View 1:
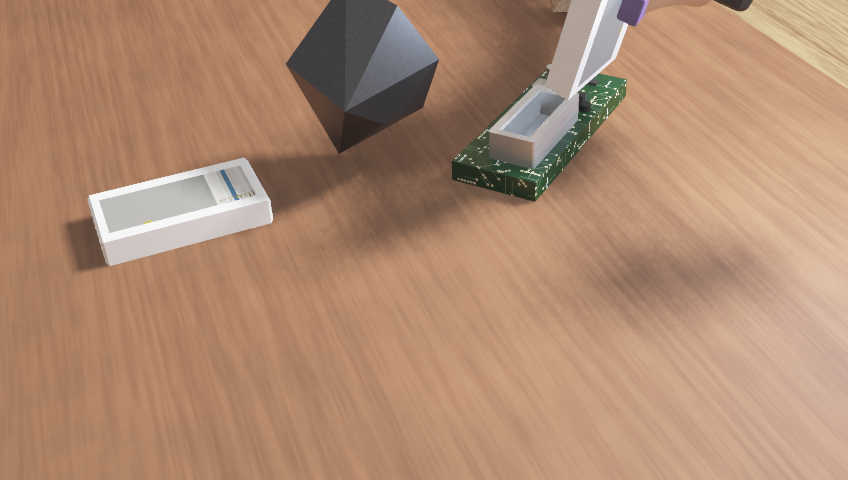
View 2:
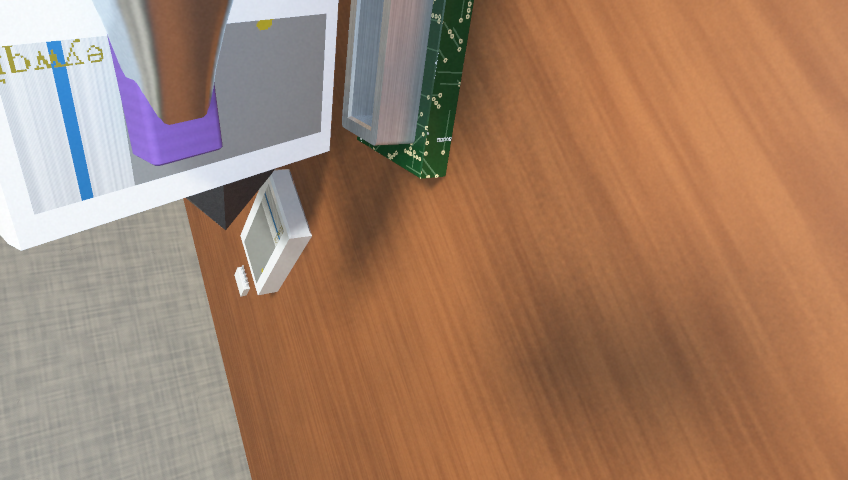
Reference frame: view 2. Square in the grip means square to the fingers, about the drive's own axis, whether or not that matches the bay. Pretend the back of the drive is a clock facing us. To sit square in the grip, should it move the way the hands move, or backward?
It should move backward, 7°.
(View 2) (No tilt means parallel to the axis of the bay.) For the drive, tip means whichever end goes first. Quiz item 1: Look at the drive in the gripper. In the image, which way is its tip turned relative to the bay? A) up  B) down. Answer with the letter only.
A
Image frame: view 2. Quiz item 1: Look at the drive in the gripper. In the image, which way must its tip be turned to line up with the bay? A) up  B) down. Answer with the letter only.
B
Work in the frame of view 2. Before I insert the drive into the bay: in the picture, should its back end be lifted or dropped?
Lifted
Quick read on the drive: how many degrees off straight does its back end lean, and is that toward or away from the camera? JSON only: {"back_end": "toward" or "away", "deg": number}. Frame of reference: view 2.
{"back_end": "toward", "deg": 16}
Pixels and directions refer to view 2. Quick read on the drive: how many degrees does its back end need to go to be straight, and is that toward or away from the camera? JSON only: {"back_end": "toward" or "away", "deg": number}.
{"back_end": "away", "deg": 16}
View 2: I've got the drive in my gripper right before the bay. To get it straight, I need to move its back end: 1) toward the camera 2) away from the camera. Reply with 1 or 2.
2
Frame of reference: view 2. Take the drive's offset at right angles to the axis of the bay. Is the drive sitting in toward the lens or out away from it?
in
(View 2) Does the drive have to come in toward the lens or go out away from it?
out
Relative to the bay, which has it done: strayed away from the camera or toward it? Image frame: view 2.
toward
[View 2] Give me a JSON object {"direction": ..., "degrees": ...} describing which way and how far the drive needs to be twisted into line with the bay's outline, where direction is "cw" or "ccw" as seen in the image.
{"direction": "ccw", "degrees": 7}
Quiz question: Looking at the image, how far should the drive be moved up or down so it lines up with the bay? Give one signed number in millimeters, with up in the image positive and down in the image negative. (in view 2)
+4.5 mm
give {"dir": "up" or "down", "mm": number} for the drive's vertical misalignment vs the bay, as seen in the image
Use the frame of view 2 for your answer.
{"dir": "down", "mm": 4.5}
